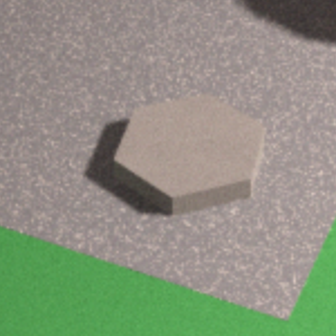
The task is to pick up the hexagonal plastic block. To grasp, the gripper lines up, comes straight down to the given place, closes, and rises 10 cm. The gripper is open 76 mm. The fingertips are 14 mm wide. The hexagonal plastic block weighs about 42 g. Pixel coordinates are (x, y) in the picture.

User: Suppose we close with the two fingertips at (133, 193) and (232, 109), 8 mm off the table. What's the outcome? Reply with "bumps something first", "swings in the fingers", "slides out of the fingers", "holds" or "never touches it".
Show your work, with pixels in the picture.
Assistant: Way in: clear.
The fingers overlap it by 5 mm from their tips.
Width at the pads: 66 mm
Once gripped, the pads press on it head-on.
Weight: about 42 g
Center of mass: (191, 151), 2 mm horizontally from the middle of where it's gripped
The pads can hold that.
Answer: holds
